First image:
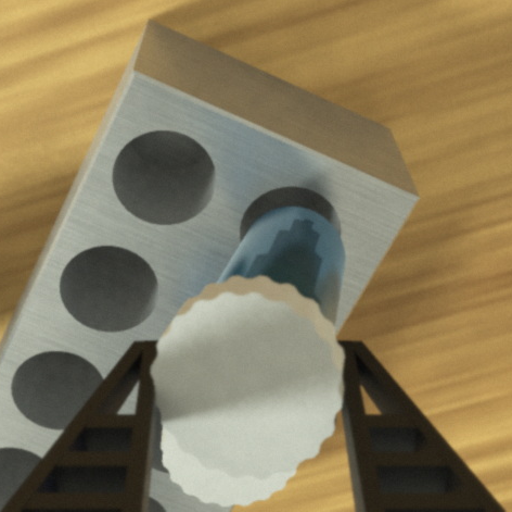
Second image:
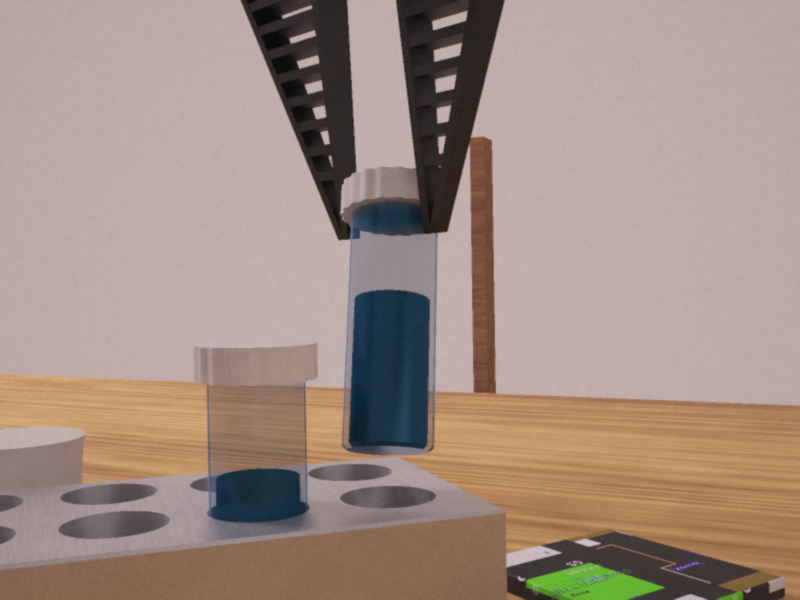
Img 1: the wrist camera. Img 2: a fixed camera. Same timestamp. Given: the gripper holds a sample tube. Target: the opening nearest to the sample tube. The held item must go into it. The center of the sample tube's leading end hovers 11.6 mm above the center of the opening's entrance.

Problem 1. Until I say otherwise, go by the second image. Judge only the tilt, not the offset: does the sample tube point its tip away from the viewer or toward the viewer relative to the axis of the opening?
toward
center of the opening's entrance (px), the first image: [290, 232]
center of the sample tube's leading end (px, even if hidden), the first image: [293, 256]
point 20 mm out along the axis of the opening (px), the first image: [295, 276]
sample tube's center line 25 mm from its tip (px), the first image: [280, 290]
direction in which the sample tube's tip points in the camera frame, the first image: [0.17, -0.10, 0.98]
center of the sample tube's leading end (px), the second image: [387, 451]
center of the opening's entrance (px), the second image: [388, 496]
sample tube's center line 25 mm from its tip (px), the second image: [390, 354]
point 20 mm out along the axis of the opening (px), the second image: [386, 417]
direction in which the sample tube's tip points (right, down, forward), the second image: [-0.03, 0.96, -0.27]
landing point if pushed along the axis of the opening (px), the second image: [388, 496]
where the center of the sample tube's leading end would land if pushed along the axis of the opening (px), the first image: [290, 232]
